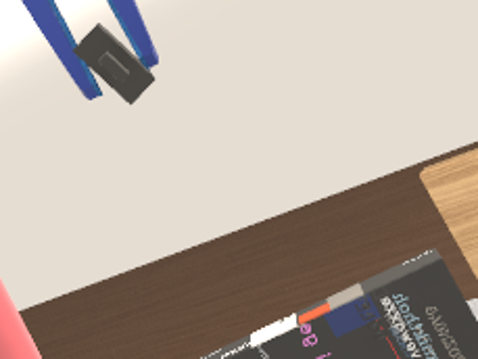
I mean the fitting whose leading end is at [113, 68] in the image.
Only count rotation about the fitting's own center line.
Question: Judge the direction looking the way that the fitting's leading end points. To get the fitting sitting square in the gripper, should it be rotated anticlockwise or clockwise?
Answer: Anticlockwise
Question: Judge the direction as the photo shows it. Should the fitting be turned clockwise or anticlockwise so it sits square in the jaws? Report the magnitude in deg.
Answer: Clockwise, 18°
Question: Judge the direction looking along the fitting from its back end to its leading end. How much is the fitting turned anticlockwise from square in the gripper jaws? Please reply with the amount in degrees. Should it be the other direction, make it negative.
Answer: -18
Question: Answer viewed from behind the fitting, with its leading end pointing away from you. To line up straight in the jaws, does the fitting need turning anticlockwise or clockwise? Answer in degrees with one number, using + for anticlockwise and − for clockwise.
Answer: 18
